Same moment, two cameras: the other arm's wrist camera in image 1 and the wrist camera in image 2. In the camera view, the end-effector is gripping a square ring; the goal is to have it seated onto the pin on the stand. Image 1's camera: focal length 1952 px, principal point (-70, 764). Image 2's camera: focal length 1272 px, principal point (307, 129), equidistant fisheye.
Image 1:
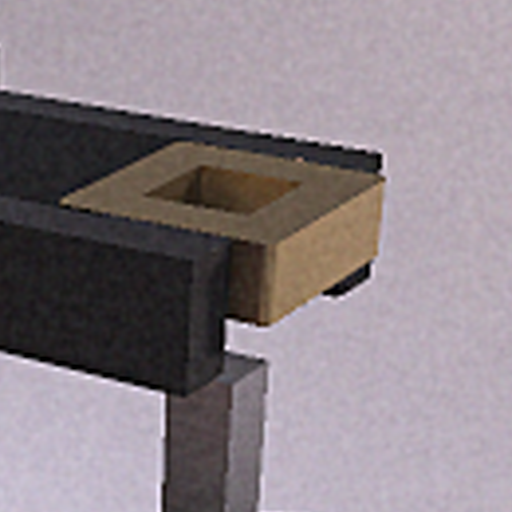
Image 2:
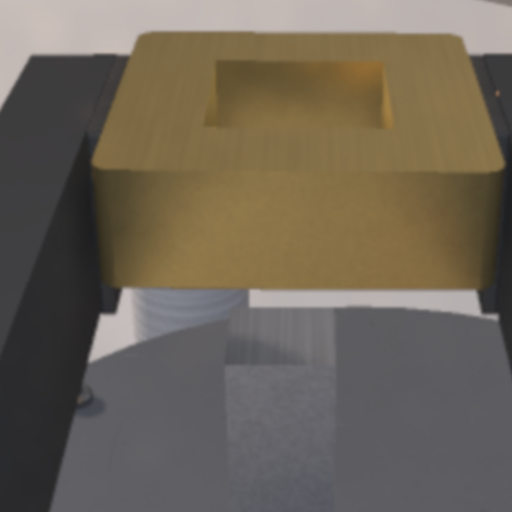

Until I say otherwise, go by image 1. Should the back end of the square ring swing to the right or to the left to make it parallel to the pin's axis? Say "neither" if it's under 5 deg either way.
neither
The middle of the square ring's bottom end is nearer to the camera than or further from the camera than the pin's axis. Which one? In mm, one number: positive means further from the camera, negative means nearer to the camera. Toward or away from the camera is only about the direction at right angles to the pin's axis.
-2
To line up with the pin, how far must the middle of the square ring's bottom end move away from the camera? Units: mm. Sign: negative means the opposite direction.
2
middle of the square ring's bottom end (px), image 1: (219, 268)
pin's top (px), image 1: (218, 364)
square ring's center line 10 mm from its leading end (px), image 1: (222, 203)
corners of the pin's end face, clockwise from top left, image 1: (167, 369), (204, 345), (269, 360), (232, 385)
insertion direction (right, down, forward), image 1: [0.03, 0.83, 0.55]
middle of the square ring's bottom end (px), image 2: (298, 201)
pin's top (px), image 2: (281, 335)
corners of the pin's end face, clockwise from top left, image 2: (230, 306), (334, 307), (336, 365), (224, 364)
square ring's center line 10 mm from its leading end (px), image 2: (299, 112)
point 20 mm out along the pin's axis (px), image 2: (280, 170)
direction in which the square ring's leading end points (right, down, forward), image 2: [-0.01, 0.92, 0.40]
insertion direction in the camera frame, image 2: [0.00, 0.92, 0.40]
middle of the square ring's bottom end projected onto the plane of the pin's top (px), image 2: (298, 334)
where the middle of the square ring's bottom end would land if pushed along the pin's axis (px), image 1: (213, 369)
